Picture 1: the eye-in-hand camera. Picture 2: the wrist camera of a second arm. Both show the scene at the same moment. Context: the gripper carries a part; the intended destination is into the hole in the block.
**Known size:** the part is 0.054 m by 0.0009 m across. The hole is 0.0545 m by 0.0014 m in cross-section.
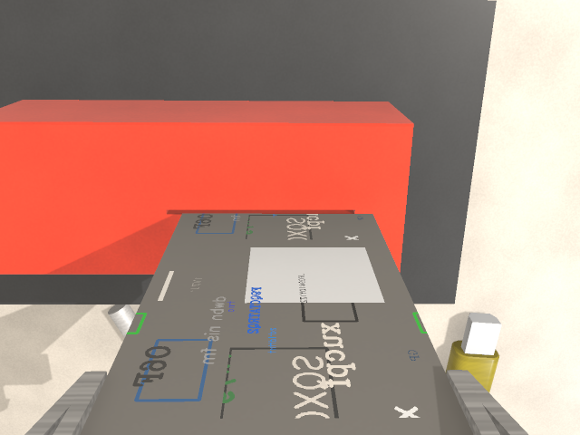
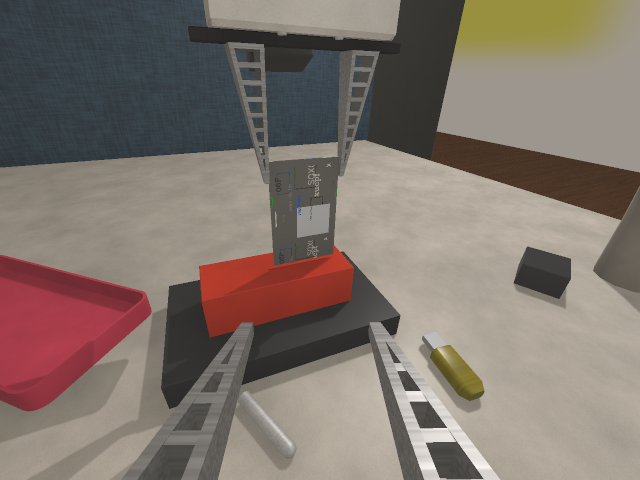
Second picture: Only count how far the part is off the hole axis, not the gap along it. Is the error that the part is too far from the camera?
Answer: Yes

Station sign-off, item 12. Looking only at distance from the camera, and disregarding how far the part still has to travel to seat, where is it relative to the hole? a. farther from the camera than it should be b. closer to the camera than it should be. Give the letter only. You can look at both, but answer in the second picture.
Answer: a

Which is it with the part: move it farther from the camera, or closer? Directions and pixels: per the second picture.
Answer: Move it closer to the camera, 1.9 mm.

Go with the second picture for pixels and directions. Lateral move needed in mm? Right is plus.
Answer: -4.5 mm

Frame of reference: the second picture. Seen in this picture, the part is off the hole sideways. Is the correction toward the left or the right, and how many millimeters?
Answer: Toward the left, 4.5 mm

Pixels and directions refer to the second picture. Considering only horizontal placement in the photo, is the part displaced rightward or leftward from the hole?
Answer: It's displaced rightward.
